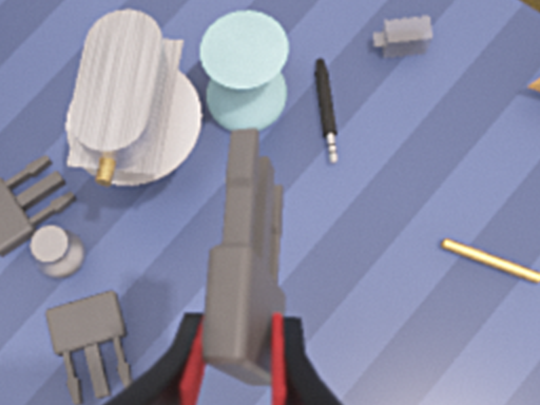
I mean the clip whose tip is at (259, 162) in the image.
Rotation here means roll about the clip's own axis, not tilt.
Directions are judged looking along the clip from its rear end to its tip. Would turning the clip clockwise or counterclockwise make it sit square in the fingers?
Clockwise
